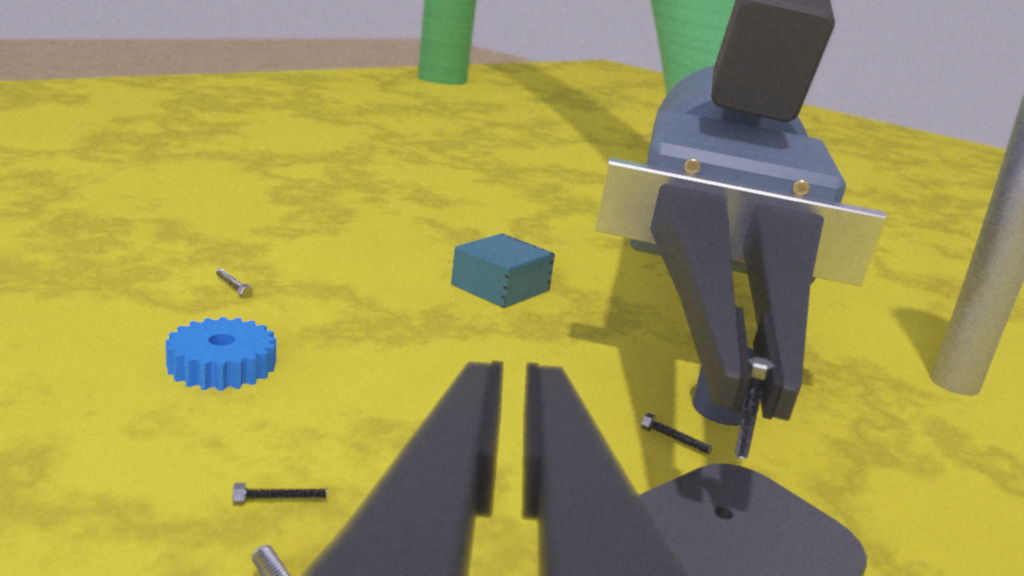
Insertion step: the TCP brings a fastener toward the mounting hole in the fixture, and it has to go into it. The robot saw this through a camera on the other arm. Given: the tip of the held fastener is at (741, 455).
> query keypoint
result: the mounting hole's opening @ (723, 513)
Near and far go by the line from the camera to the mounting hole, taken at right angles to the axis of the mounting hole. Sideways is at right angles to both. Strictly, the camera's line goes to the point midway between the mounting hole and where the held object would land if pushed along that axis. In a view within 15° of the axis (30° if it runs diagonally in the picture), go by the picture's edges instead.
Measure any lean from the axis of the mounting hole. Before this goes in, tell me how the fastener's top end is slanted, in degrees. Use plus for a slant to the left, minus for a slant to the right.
+3°
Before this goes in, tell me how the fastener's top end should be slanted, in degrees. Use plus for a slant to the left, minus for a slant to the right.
-3°
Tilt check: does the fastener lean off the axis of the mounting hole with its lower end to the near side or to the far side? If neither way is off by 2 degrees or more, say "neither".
near side
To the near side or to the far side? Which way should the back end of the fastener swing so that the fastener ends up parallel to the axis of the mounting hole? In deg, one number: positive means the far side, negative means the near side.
-3
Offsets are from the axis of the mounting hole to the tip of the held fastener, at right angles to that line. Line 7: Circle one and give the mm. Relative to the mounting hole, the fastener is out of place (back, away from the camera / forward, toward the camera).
Forward, toward the camera, 3 mm
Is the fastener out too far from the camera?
No
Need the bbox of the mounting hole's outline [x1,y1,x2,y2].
[713, 507, 733, 519]
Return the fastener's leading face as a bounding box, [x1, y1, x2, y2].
[734, 452, 748, 459]
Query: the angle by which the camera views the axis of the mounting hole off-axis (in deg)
56
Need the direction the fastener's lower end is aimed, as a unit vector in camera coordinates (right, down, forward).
[-0.10, 0.94, 0.32]
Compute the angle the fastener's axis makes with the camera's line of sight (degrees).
62
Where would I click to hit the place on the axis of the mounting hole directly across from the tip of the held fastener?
(741, 448)
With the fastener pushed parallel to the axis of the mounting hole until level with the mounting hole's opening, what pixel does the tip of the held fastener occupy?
(723, 521)
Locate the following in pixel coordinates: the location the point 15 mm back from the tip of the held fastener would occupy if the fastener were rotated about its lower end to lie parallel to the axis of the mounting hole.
(757, 395)
